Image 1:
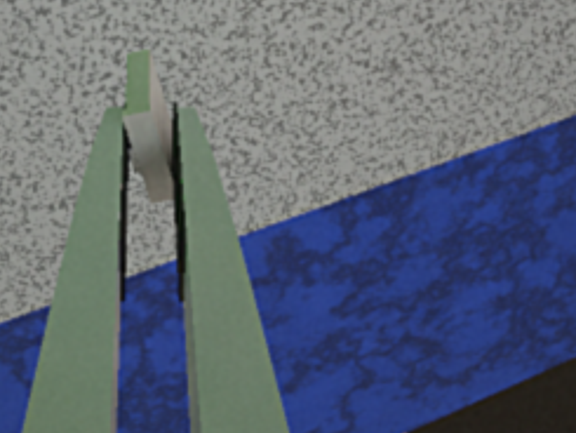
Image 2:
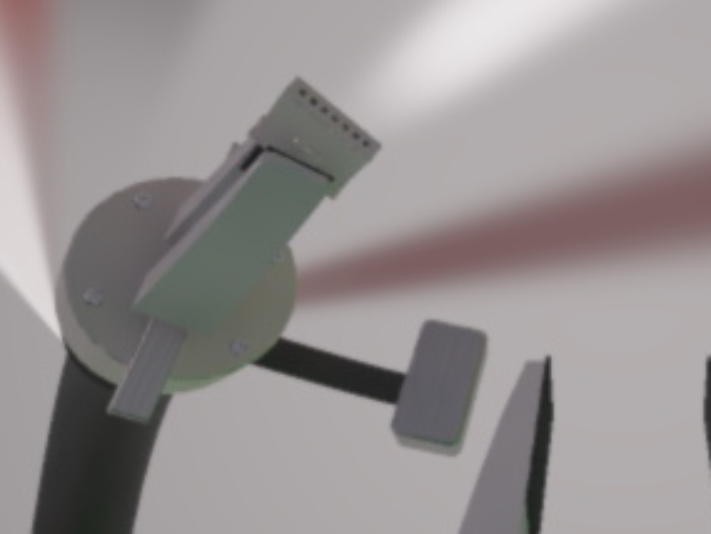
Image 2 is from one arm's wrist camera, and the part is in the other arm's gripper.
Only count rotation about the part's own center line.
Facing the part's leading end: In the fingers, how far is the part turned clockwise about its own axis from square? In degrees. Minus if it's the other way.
14
